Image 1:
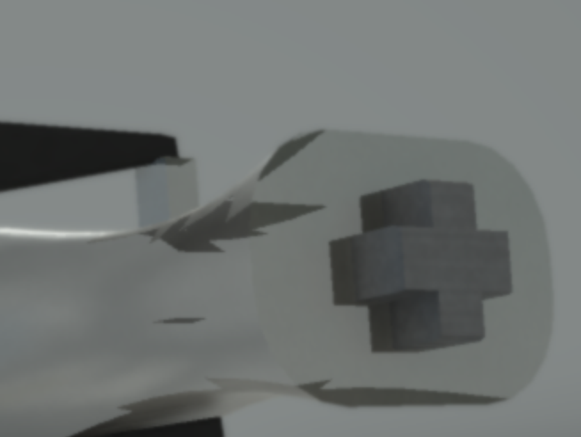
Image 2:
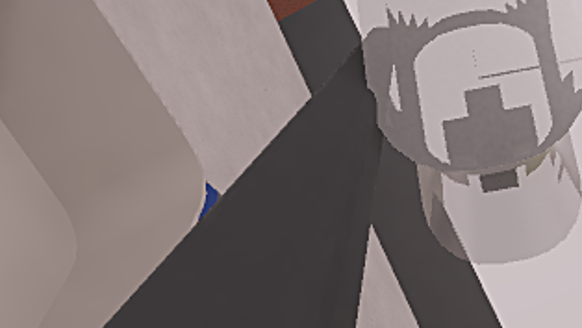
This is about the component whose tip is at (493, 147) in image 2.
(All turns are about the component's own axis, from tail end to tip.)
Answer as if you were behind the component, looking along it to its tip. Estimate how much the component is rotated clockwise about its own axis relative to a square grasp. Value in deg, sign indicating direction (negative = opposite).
-9
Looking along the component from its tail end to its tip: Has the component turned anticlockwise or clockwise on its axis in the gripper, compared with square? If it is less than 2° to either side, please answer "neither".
anticlockwise
